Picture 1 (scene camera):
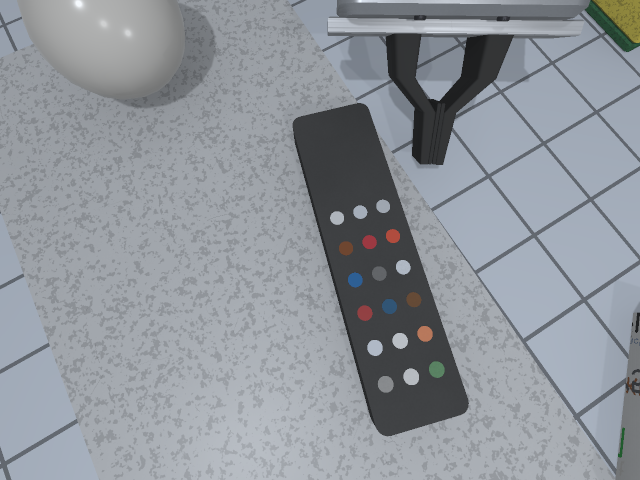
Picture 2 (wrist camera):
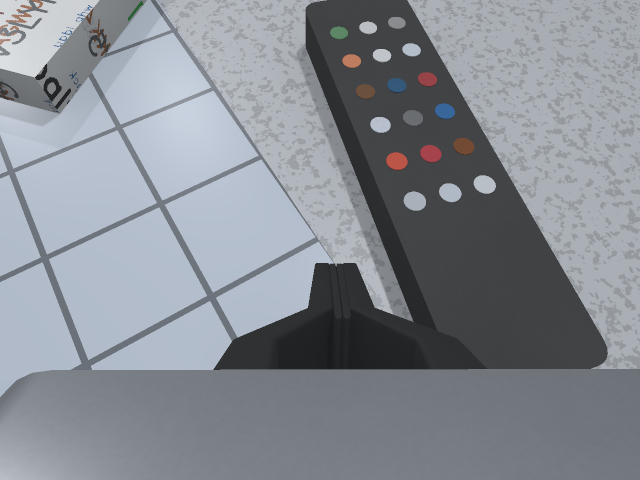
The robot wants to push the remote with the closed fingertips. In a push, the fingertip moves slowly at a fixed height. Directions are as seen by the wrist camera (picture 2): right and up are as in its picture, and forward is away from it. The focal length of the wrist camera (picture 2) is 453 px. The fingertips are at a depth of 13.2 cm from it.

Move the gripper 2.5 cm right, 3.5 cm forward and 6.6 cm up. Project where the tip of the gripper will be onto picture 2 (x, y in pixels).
(400, 102)

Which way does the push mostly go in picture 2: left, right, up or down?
up

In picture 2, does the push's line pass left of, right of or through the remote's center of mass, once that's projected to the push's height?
Left of it

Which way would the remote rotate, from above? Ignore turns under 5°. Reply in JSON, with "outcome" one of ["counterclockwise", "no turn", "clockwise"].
{"outcome": "clockwise"}
